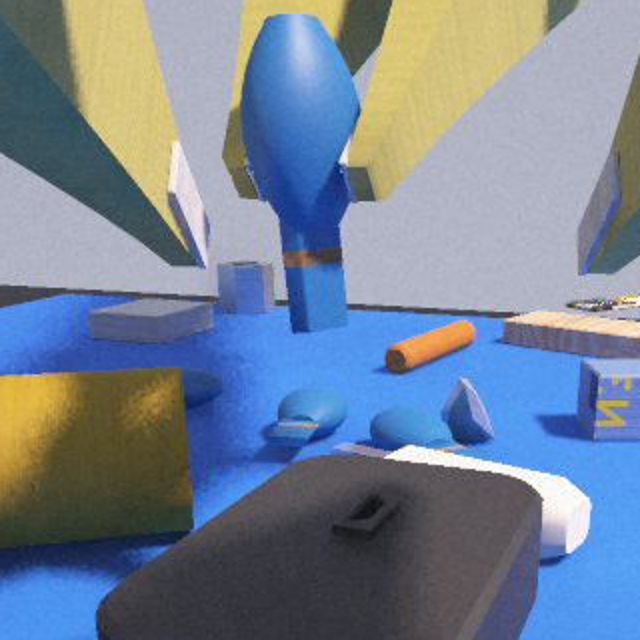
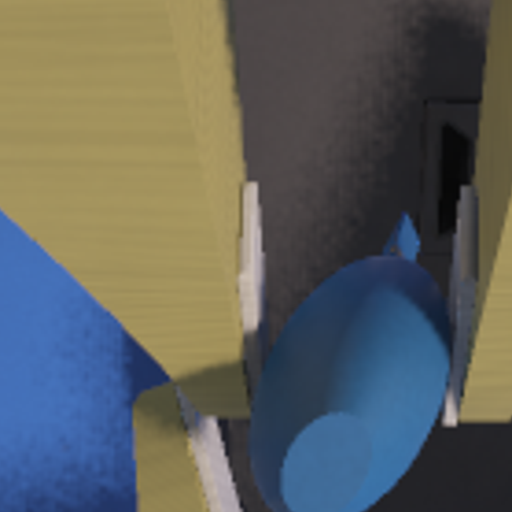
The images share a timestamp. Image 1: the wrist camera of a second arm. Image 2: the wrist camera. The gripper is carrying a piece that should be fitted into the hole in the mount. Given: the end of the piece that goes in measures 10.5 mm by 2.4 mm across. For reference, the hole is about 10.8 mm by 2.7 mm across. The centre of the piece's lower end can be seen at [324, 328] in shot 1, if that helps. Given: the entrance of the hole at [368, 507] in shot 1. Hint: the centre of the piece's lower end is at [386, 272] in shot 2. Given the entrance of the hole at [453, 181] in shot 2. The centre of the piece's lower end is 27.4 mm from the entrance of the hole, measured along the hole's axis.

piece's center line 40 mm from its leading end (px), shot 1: [293, 31]
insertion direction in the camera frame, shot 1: [0.00, 0.94, 0.33]
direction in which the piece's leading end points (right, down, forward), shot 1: [0.09, 0.96, 0.27]
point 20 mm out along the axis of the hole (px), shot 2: [463, 246]
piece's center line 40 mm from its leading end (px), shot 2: [329, 457]
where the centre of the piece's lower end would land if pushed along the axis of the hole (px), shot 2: [384, 181]
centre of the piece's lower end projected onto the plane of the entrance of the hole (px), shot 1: [328, 501]
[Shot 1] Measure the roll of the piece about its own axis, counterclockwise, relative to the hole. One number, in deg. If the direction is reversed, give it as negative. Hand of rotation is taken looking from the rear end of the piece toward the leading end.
-27
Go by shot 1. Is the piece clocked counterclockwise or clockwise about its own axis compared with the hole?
clockwise
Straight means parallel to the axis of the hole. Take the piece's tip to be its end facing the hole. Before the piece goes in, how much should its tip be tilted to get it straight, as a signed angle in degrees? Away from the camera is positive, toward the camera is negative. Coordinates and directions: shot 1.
+4°
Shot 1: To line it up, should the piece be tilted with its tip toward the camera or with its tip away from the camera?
Tilt it 4° with its tip away from the camera.
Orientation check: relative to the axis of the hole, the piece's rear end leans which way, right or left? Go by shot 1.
left
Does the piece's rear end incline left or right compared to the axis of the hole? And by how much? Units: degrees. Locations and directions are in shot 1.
left, 5°
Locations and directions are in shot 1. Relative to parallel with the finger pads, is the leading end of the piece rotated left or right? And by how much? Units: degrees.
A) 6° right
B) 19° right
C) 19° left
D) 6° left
A
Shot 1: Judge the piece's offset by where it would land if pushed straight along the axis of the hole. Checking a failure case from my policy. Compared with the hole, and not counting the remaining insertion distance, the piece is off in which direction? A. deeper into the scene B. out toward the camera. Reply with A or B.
A
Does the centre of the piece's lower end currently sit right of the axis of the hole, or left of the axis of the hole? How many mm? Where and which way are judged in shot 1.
left, 6.4 mm
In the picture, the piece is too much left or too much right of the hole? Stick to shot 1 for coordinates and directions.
Too much left
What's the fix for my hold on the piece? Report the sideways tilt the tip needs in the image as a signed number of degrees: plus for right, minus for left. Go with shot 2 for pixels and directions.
-6°
